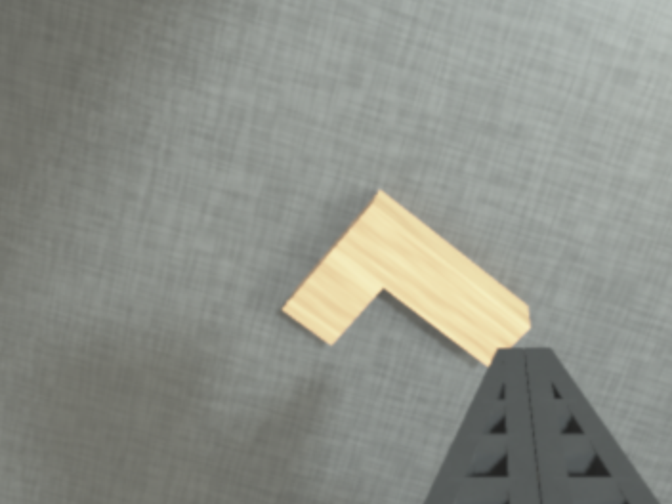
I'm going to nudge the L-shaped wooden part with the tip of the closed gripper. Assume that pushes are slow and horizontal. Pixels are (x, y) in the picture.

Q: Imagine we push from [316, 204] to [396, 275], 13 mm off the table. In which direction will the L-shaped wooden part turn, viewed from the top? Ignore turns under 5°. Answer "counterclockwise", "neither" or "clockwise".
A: neither
